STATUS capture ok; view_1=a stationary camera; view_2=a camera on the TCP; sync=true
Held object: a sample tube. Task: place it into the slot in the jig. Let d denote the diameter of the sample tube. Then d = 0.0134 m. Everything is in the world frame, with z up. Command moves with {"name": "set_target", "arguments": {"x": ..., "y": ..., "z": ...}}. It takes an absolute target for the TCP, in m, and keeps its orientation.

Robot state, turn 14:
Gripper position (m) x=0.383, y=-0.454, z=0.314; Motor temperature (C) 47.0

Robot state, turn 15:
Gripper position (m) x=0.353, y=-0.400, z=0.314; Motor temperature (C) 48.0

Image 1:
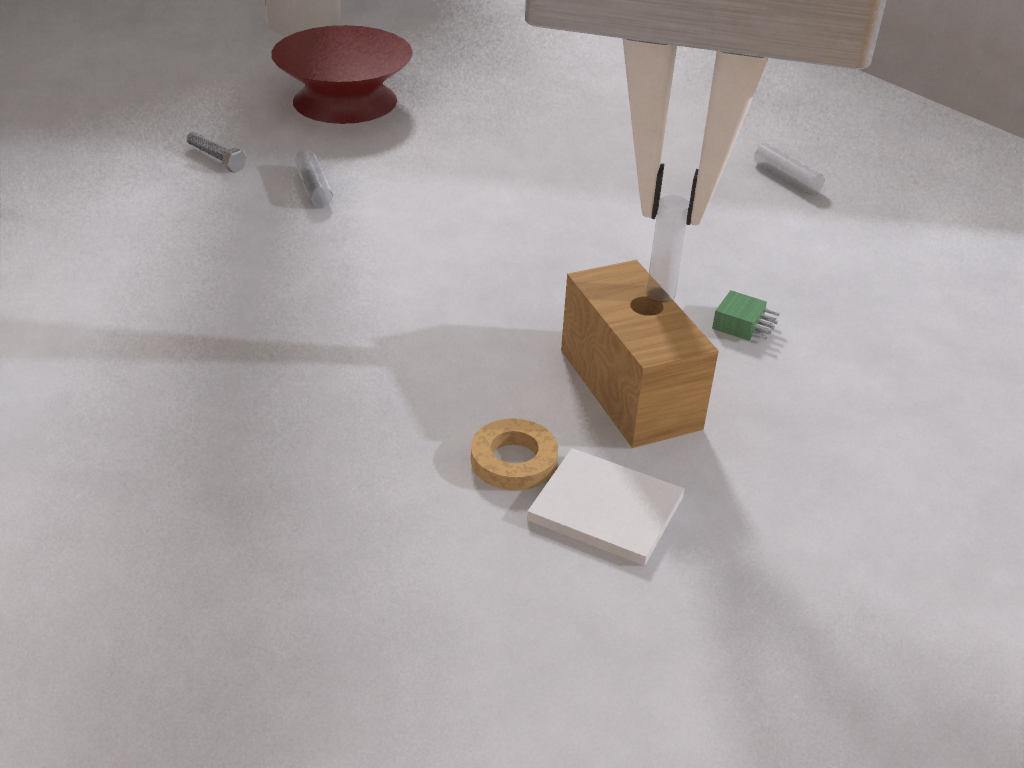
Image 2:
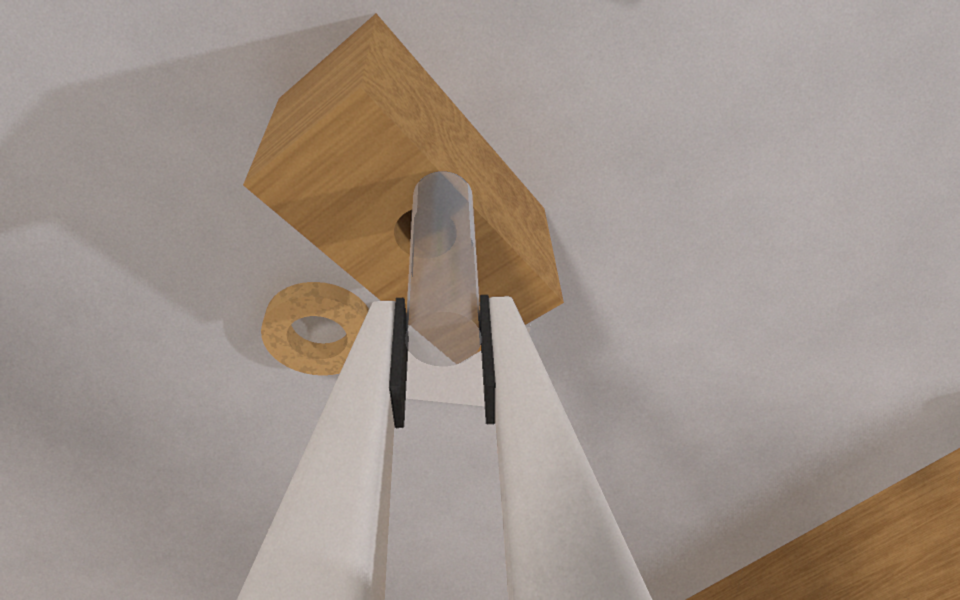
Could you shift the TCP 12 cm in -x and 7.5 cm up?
{"name": "set_target", "arguments": {"x": 0.233, "y": -0.400, "z": 0.389}}
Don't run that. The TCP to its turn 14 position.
{"name": "set_target", "arguments": {"x": 0.383, "y": -0.454, "z": 0.314}}
